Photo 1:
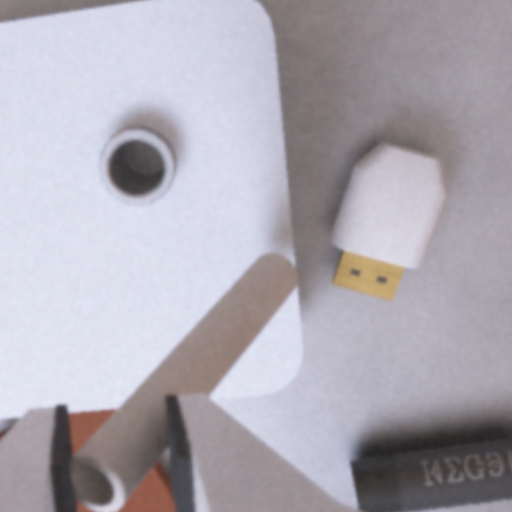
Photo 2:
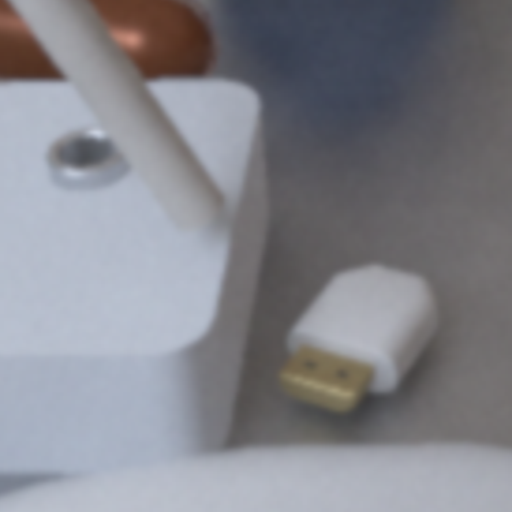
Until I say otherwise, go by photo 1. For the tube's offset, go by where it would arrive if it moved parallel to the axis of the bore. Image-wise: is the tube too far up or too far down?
Too far down

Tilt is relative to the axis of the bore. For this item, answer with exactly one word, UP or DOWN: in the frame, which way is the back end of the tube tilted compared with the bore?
DOWN

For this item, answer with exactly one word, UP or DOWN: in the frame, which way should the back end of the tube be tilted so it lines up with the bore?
UP

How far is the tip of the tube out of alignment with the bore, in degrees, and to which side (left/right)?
22 degrees, right

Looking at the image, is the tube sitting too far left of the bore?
No
